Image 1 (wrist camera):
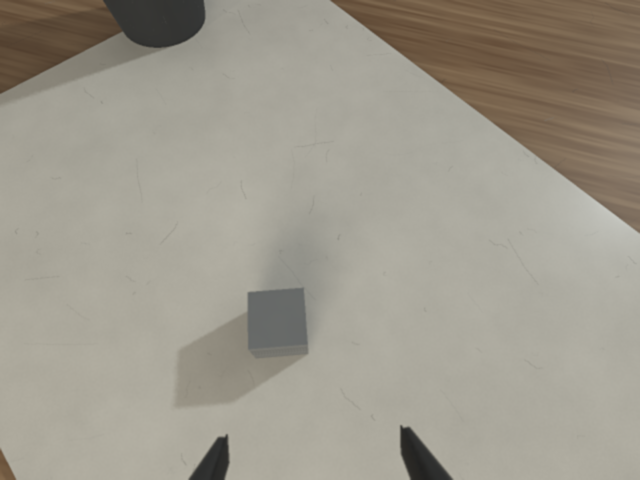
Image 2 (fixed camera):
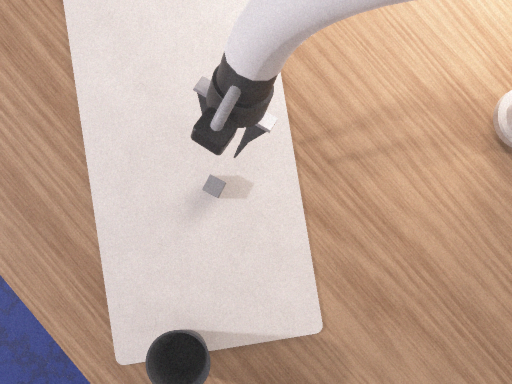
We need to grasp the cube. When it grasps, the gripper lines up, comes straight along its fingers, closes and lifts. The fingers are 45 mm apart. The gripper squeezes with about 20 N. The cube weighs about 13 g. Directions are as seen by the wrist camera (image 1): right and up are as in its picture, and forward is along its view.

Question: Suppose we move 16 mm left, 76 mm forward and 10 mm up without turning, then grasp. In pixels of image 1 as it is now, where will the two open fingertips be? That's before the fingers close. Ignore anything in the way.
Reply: (230, 337) and (331, 333)

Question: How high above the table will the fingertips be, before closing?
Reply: 7 mm

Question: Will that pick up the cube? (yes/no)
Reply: yes
